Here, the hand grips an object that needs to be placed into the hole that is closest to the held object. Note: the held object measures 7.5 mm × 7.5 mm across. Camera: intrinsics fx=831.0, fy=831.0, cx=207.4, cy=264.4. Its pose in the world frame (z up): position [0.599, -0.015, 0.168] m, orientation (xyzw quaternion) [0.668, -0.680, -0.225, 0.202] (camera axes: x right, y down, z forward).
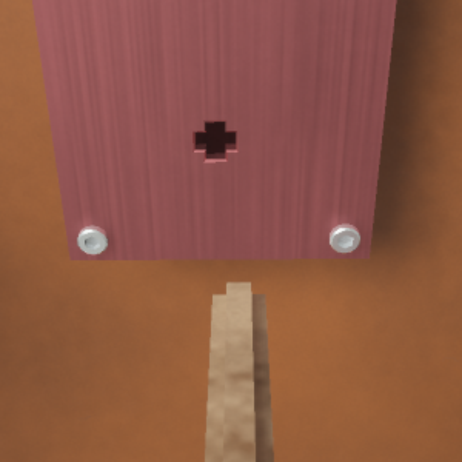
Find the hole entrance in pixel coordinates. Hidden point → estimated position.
(215, 141)
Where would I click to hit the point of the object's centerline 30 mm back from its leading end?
(239, 449)
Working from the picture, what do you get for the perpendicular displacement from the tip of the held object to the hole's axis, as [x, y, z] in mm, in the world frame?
[1.7, 4.3, 0.0]
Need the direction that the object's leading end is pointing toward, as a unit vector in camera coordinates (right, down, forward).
[0.03, -0.51, 0.86]
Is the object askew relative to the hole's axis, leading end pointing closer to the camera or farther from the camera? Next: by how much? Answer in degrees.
Farther, 4 deg
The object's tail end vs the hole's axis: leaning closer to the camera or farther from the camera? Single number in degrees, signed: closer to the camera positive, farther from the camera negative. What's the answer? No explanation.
4
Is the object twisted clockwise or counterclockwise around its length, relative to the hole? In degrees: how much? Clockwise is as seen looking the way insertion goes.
0 deg
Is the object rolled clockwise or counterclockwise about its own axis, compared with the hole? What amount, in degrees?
0 deg
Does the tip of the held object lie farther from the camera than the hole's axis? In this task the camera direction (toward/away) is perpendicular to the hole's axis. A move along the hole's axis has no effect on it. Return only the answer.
Yes
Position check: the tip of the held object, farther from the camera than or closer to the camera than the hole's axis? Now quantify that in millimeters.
Farther, 1.5 mm
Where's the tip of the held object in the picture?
(239, 303)
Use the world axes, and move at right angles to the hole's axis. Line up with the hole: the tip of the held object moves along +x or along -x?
+x
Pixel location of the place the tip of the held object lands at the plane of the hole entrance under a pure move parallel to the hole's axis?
(237, 149)
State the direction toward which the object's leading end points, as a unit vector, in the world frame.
[-0.08, 0.00, -1.00]
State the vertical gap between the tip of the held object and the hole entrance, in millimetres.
47.7 mm
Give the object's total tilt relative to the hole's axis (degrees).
4 deg
